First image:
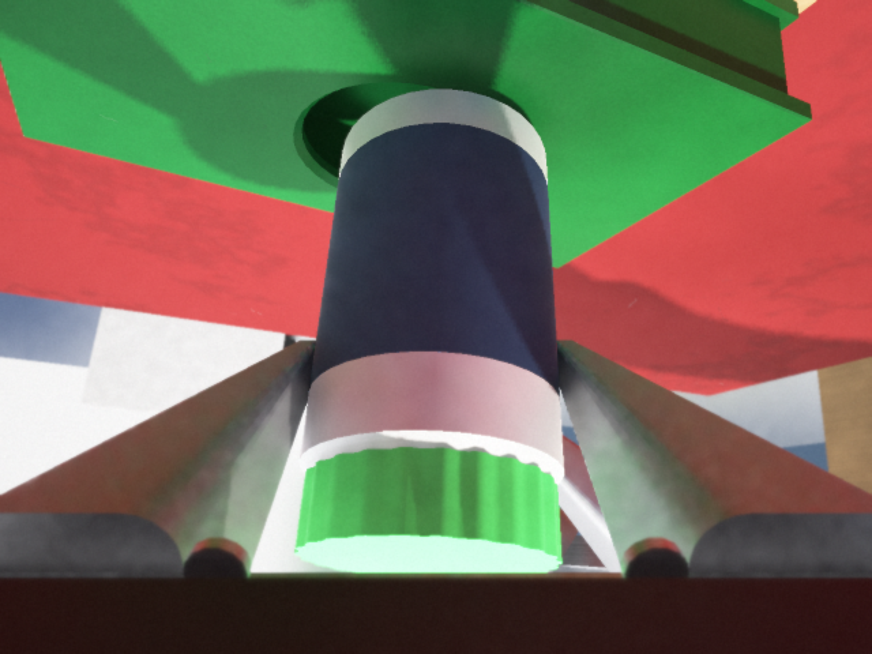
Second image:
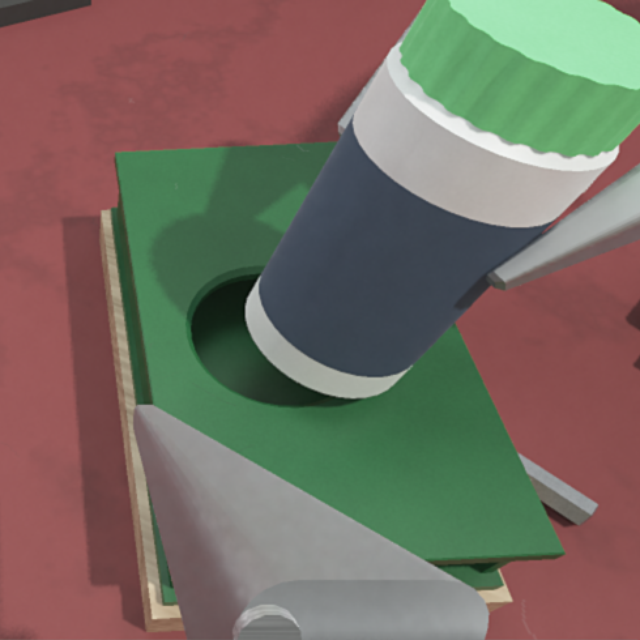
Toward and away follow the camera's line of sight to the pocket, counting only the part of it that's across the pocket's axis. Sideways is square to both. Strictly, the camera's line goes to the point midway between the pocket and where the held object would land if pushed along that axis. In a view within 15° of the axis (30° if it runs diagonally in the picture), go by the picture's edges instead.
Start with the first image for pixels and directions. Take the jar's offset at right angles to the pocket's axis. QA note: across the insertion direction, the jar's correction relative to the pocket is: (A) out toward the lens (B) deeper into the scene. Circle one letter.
B

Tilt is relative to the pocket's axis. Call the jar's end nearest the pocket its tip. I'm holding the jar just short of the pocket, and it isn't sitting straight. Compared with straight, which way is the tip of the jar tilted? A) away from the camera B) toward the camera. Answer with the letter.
A

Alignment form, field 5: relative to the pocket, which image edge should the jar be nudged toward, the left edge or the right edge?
Left edge
